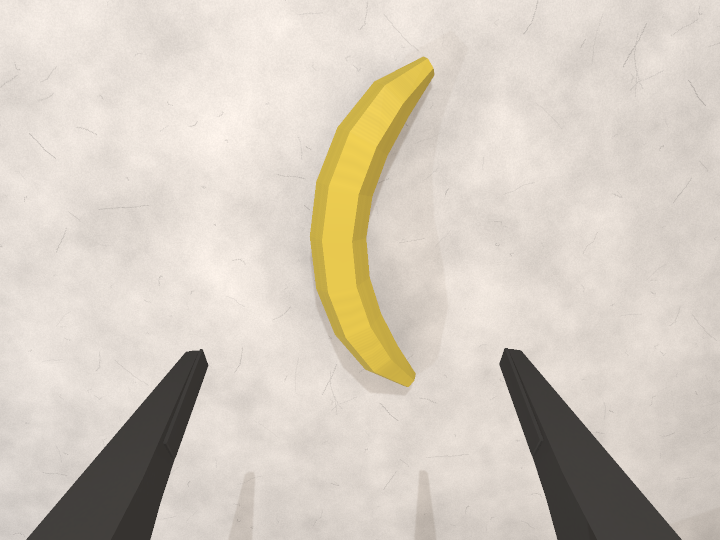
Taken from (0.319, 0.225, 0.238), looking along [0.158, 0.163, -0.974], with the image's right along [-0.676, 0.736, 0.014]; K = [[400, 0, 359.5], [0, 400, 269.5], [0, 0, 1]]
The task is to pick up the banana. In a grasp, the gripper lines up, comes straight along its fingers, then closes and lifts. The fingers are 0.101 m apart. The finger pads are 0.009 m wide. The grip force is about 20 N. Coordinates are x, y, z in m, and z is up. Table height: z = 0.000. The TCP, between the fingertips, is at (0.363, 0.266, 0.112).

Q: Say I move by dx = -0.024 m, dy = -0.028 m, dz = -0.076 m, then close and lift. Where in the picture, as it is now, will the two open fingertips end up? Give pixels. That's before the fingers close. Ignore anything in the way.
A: (245, 223) and (444, 223)

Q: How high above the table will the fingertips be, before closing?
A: 0.036 m

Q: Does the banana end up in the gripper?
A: No
